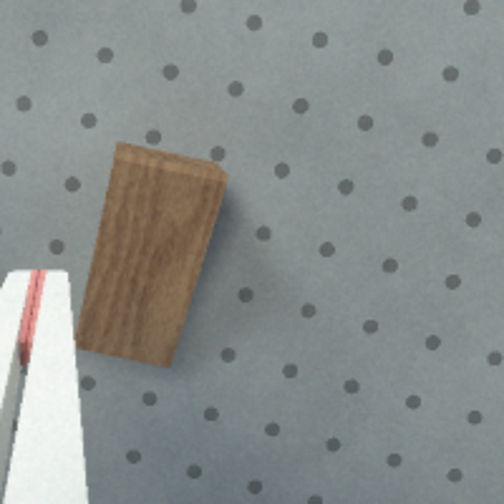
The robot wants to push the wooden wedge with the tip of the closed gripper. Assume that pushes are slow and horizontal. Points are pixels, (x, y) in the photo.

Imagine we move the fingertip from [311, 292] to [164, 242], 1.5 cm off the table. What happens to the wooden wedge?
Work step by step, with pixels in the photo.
In the photo, it goes mostly left.
The center of mass is at [151, 234]. Projected to the push's height, it's at [151, 239].
The push's line passes through the center of mass.
Pushing left, through the center of mass, slides it with almost no turn.
Answer: It slides along with almost no turn.
